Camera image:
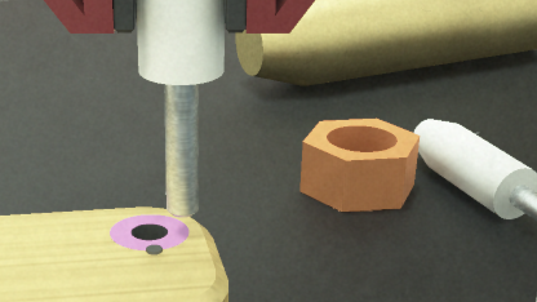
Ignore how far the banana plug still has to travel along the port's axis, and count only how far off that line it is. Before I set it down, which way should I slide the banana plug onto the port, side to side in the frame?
Left
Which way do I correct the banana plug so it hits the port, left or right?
left
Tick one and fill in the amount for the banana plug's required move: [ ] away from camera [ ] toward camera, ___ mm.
Away from camera, 2 mm
